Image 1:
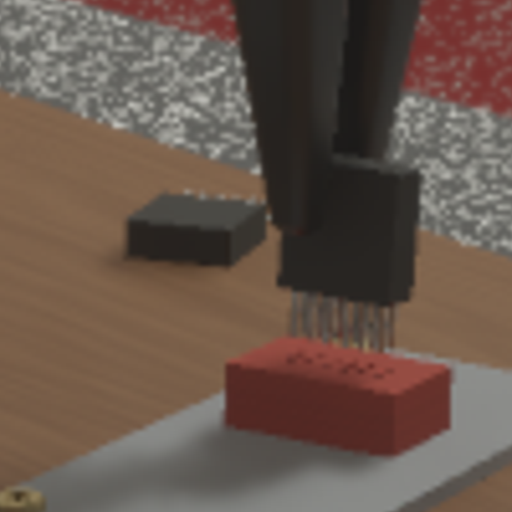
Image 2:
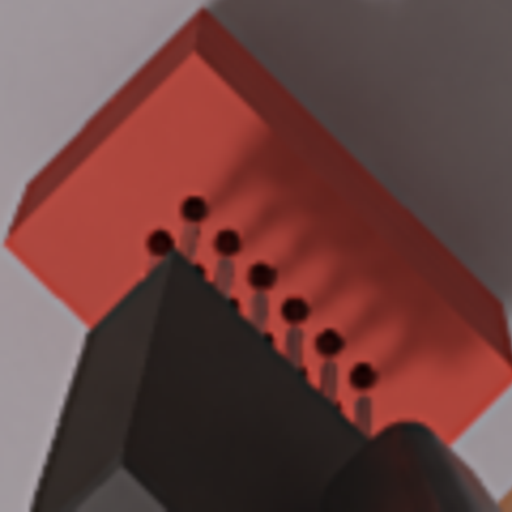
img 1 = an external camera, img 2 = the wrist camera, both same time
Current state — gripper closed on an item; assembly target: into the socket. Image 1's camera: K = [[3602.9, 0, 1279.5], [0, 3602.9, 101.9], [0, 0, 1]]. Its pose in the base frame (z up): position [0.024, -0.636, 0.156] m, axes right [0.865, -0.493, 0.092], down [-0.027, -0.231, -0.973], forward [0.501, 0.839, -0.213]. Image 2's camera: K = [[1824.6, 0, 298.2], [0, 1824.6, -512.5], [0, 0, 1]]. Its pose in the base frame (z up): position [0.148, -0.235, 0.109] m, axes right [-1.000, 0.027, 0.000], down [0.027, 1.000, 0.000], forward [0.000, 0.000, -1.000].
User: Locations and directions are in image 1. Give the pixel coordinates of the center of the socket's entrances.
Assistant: [339, 364]

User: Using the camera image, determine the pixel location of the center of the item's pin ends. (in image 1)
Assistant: [340, 343]

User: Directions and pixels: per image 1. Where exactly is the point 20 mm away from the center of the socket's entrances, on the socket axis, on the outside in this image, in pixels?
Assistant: [345, 215]

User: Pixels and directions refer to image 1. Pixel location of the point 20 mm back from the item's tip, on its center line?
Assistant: [352, 192]

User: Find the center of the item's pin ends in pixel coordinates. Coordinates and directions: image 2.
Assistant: [260, 334]

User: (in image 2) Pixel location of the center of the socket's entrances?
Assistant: [261, 310]

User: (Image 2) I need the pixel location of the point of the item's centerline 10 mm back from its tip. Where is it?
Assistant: [245, 445]

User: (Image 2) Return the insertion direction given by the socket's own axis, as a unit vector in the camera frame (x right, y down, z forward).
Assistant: [0.00, 0.00, 1.00]

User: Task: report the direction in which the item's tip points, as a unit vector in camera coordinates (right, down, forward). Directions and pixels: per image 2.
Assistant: [0.05, -0.05, 1.00]

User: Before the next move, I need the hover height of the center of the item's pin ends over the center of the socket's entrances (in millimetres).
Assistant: 2.8 mm

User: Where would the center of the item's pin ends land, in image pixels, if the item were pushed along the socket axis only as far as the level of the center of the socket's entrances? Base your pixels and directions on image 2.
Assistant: [261, 310]

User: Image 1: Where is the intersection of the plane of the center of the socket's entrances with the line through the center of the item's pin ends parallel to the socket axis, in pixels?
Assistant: [340, 364]

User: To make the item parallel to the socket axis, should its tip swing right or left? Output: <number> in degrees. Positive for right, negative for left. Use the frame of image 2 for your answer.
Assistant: -2.8

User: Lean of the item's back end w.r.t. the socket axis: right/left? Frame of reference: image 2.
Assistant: left

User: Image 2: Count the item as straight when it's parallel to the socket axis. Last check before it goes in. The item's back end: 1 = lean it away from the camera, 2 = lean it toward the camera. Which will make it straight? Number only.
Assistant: 2

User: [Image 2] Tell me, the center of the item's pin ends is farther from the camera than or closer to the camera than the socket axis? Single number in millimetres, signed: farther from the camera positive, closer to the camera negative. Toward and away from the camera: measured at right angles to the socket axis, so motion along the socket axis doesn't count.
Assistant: 0.0

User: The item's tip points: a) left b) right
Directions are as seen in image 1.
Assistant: a

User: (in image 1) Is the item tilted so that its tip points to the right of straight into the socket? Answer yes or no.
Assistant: no
